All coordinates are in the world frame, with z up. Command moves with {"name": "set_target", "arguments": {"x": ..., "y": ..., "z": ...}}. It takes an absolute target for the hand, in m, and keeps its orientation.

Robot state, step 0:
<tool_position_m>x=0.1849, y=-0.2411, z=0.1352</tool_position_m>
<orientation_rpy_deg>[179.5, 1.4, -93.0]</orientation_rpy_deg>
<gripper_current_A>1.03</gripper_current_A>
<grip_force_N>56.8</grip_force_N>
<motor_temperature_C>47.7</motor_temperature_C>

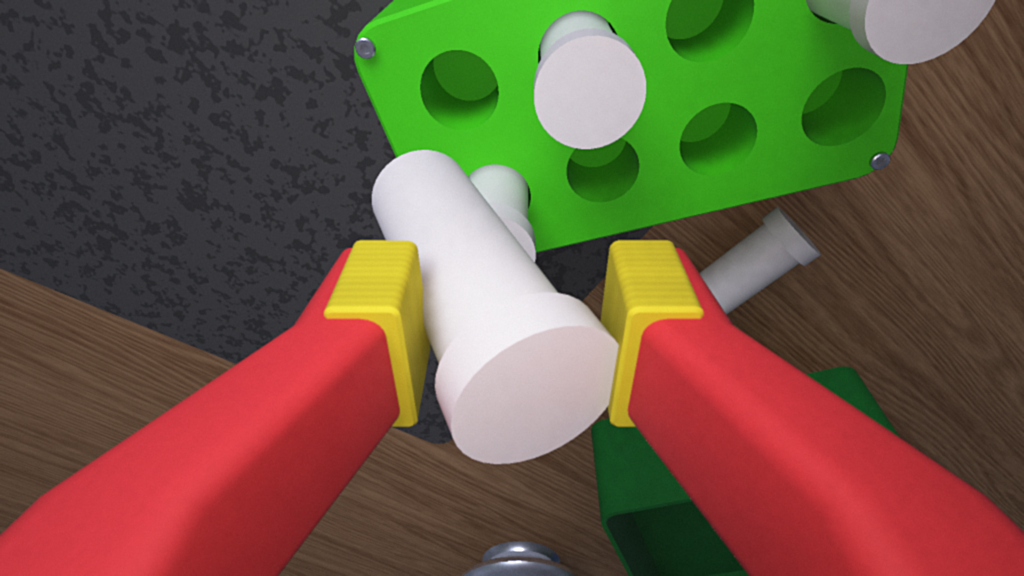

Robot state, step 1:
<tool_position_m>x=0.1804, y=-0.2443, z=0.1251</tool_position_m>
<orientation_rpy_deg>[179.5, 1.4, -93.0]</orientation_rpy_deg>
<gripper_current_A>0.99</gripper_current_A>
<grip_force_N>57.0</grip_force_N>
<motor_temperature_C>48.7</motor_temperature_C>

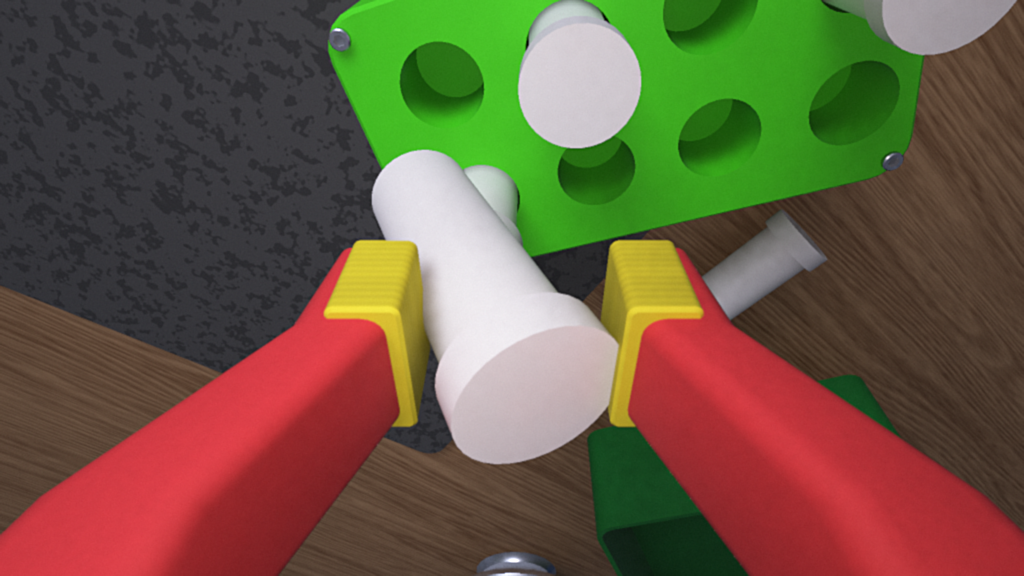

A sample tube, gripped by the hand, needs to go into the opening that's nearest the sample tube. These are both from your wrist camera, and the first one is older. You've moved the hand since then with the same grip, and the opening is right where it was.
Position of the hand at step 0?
x=0.1849, y=-0.2411, z=0.1352
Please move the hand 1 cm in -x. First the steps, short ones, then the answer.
Now at x=0.1804, y=-0.2443, z=0.1251
Move by x=-0.0100, y=0.0000, z=0.0000
x: 0.1804 - 0.0100 = 0.1704
y: -0.2443 + 0.0000 = -0.2443
z: 0.1251 + 0.0000 = 0.1251
Answer: {"name": "set_target", "arguments": {"x": 0.1704, "y": -0.2443, "z": 0.1251}}
